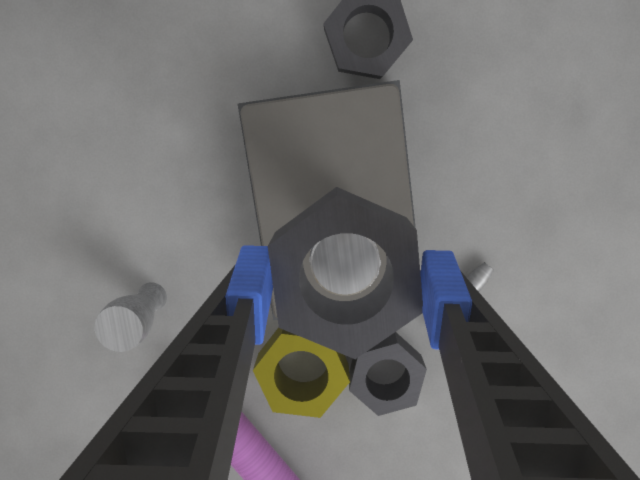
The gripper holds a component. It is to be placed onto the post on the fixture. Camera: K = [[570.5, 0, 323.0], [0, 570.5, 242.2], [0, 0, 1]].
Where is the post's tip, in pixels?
(344, 262)

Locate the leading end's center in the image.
(344, 261)

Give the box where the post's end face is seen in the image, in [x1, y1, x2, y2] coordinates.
[312, 230, 377, 294]

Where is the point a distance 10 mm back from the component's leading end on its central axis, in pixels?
(345, 271)

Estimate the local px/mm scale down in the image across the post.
3.5

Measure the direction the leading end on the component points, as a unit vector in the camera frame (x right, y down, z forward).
[0.01, -0.20, 0.98]

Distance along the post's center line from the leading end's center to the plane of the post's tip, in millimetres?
Can't tell exactly when looking along the axis: about 7 to 24 mm. A look from the side would help.

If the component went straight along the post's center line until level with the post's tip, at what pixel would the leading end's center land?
(343, 247)

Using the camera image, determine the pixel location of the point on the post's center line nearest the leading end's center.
(346, 278)

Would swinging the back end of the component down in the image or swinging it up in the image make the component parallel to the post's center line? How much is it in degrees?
0°

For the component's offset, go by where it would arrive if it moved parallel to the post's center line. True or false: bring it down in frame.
True
